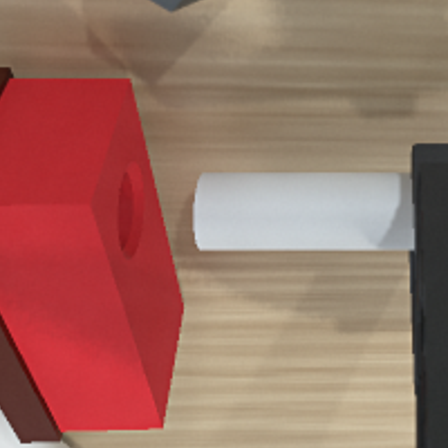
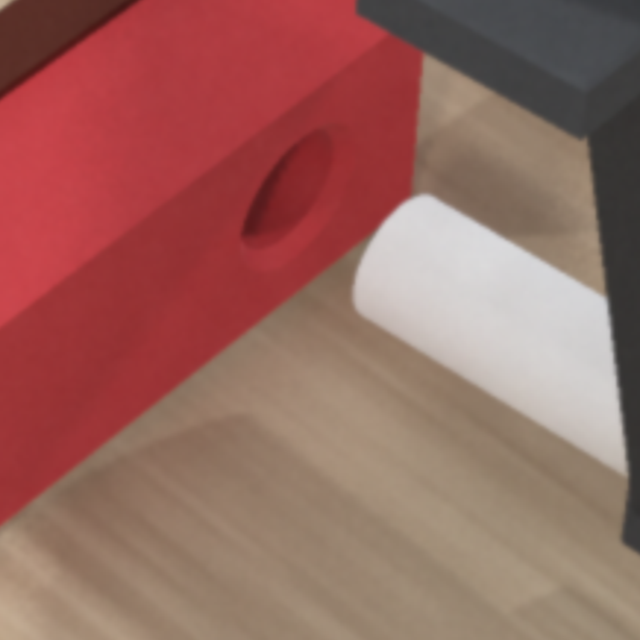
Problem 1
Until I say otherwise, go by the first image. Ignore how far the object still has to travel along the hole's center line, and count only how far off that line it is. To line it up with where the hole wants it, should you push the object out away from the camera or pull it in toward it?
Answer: Push out
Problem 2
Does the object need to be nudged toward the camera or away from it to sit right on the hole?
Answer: Away from it
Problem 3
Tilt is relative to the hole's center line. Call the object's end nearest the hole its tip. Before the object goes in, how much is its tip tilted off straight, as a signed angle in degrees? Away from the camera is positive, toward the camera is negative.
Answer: +3°
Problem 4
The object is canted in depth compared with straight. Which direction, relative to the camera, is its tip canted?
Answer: Away from the camera
